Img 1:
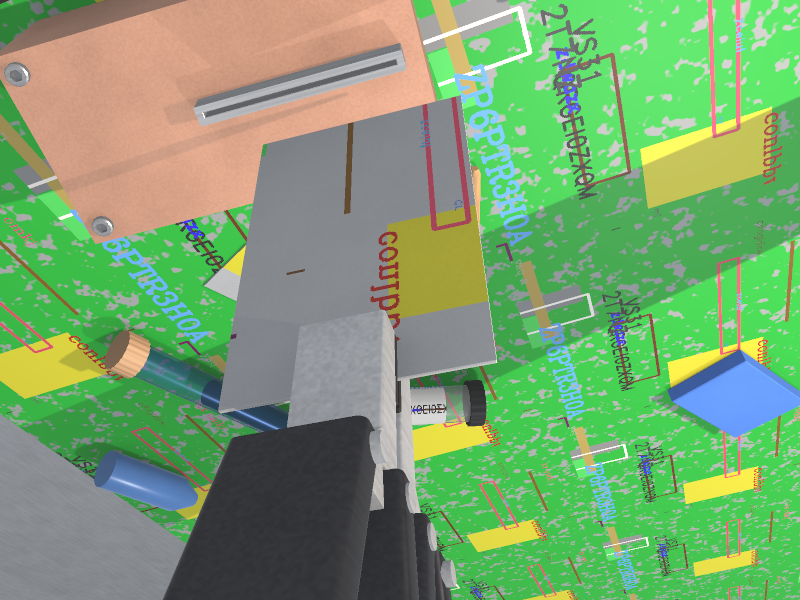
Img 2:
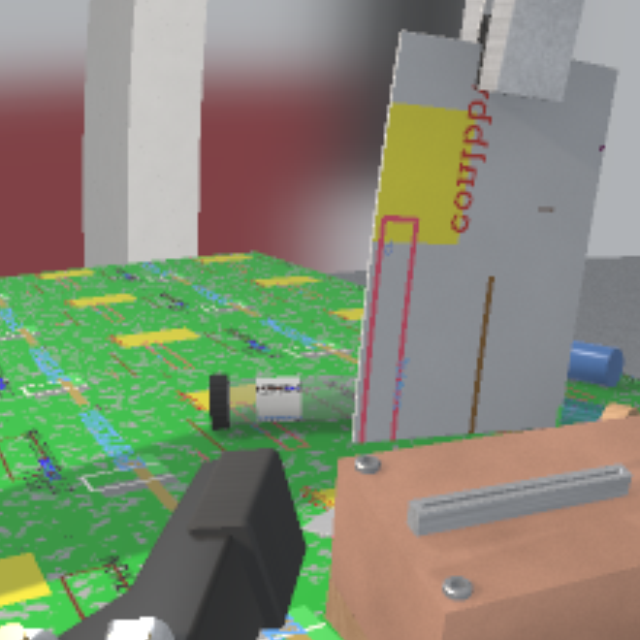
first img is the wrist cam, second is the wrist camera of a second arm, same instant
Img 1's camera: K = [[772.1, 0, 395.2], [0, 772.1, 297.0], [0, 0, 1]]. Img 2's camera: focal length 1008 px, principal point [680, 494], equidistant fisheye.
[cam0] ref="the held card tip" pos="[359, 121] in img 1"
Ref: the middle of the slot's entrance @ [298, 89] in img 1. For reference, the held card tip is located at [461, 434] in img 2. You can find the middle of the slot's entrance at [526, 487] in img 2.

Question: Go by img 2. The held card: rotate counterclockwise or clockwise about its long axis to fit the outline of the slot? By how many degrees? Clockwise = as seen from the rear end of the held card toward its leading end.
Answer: Clockwise, 1°
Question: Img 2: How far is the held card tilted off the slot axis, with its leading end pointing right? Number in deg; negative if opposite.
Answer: 3
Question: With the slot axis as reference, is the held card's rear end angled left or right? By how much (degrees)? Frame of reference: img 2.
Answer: Left, 3°
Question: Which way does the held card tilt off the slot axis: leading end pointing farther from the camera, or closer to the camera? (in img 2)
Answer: Closer
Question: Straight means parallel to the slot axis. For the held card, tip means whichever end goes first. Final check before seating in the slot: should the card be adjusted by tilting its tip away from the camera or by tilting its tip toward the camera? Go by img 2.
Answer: It should be adjusted by tilting its tip 12° away from the camera.
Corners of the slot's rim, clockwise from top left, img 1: [206, 112], [392, 60], [393, 65], [208, 116]
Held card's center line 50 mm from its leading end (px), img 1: [356, 253]
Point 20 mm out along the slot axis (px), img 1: [293, 117]
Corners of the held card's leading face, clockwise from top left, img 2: [357, 442], [552, 426], [554, 427], [359, 443]
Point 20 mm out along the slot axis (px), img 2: [542, 413]
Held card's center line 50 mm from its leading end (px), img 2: [490, 214]
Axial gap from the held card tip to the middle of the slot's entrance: 11.2 mm
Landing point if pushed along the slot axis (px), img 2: [454, 475]
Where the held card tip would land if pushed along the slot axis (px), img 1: [360, 105]
